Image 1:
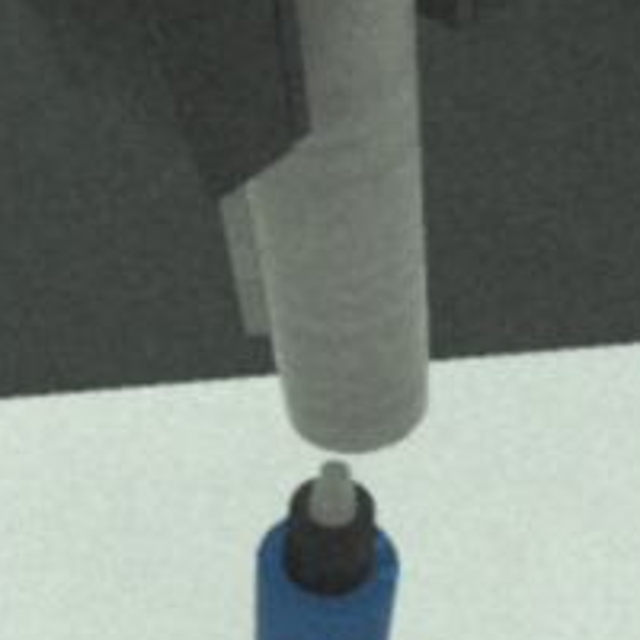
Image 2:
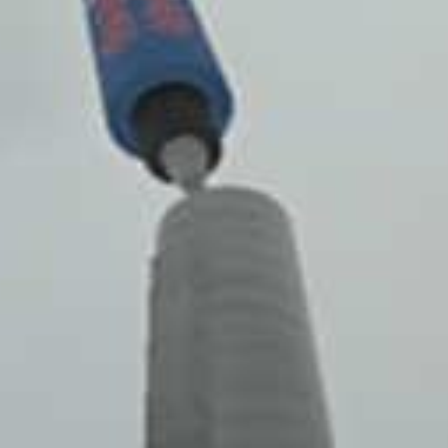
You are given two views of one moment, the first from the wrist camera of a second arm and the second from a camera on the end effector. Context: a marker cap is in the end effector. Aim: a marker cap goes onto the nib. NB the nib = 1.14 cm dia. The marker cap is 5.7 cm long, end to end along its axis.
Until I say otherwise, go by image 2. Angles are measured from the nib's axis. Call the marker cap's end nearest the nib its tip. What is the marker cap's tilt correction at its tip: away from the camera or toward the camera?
The tip needs 4° toward the camera.

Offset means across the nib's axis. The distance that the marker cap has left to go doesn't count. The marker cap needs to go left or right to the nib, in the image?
Left

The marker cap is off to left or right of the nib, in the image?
Right

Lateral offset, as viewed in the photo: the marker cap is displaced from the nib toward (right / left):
Right

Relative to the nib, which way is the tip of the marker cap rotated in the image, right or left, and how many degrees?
Right, 8 degrees

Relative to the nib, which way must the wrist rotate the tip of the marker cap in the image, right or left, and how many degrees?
Left, 8 degrees

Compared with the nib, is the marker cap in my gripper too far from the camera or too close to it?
It's too far from the camera.

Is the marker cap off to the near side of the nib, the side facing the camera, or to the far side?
far
